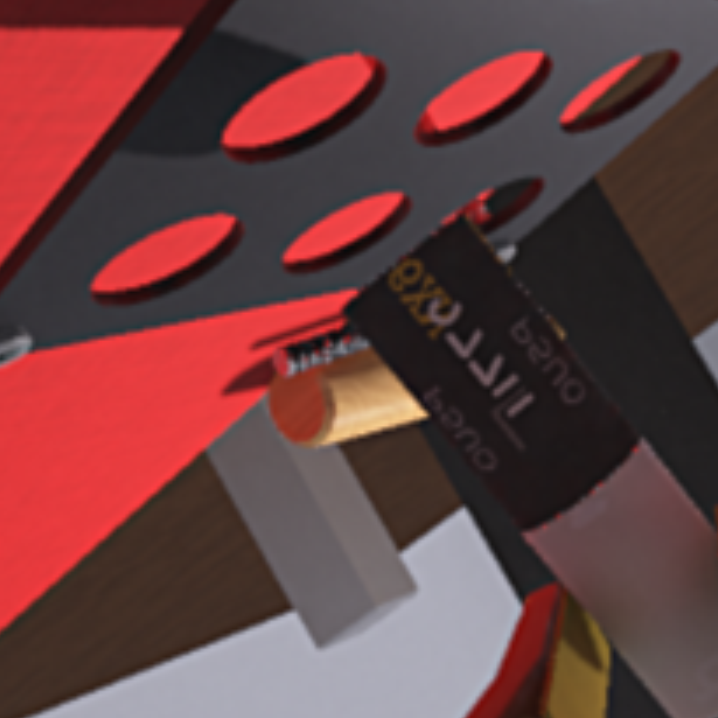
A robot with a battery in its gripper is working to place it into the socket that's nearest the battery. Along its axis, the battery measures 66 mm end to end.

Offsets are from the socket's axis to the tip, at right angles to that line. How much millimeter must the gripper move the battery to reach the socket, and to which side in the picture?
0.8 mm to the left

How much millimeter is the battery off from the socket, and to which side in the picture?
0.8 mm to the right

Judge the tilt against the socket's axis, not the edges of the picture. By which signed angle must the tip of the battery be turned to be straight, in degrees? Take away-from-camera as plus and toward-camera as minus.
+16°

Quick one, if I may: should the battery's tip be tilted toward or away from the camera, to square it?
Away

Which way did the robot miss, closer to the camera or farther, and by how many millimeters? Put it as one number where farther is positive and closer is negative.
+5.6 mm

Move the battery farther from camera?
No

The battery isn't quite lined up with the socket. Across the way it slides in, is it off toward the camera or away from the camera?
away

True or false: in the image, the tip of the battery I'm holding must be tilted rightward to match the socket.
True
